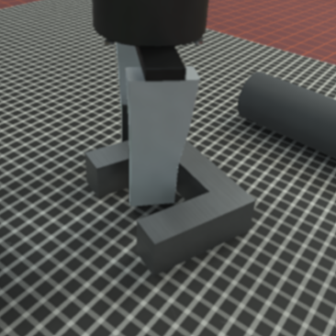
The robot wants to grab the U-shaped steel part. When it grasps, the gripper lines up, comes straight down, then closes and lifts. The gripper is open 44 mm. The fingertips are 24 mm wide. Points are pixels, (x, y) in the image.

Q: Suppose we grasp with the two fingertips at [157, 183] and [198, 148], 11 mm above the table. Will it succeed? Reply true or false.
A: true
